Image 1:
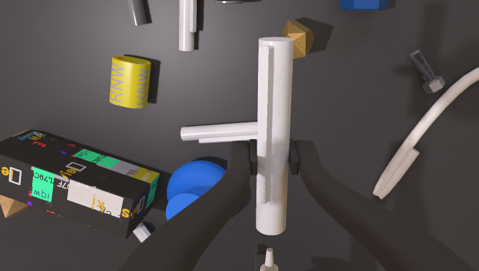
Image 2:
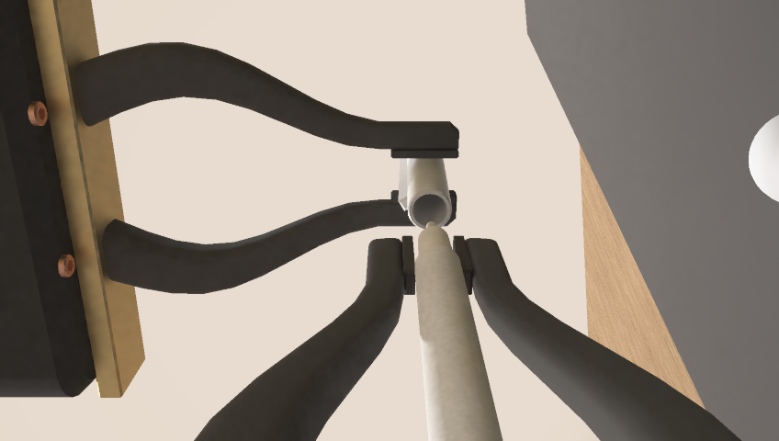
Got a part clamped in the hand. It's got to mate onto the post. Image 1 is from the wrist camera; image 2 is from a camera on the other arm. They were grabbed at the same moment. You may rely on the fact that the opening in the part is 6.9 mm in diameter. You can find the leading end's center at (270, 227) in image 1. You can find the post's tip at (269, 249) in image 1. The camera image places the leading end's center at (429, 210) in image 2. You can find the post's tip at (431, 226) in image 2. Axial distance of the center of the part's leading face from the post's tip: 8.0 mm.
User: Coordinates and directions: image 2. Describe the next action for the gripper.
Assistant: It's lined up and straight, so push it straight on.
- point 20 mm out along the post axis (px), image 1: (270, 192)
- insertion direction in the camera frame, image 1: [0.01, 0.93, 0.37]
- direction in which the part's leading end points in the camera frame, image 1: [0.00, 0.94, 0.35]
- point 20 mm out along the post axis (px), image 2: (425, 192)
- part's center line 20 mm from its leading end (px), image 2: (427, 179)
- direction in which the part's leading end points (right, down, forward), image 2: [-0.02, 0.37, -0.93]
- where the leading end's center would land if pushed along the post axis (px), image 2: (432, 225)
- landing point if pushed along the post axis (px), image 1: (270, 249)
